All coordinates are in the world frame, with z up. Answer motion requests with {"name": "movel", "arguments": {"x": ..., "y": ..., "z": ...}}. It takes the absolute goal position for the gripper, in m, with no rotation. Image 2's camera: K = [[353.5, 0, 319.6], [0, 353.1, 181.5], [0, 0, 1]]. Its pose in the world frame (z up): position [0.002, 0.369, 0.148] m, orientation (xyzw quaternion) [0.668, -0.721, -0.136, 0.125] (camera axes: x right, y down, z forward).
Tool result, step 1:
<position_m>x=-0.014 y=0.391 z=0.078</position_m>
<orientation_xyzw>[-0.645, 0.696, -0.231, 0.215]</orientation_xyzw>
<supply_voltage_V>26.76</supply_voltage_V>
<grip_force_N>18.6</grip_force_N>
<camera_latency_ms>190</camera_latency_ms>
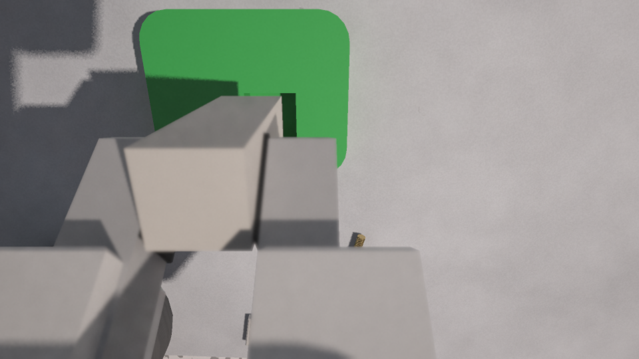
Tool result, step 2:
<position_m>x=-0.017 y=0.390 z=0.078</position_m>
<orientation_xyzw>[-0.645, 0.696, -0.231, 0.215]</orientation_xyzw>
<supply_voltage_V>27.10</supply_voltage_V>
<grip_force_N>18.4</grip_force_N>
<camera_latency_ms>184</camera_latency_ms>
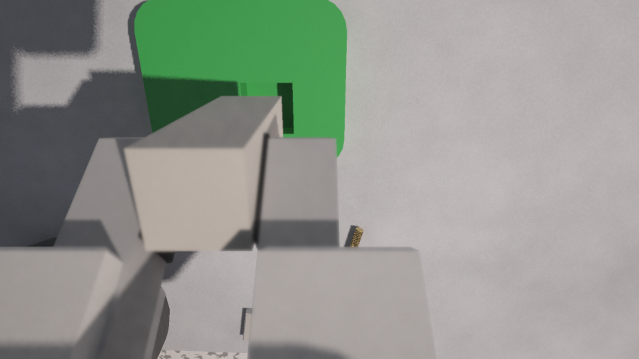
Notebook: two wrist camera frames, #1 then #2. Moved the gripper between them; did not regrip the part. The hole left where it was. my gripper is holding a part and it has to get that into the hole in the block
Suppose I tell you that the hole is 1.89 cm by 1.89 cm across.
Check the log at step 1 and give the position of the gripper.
x=-0.014 y=0.391 z=0.078
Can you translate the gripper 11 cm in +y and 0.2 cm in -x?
{"name": "movel", "arguments": {"x": -0.019, "y": 0.500, "z": 0.078}}
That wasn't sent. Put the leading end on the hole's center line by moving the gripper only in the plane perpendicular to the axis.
{"name": "movel", "arguments": {"x": -0.017, "y": 0.390, "z": 0.078}}
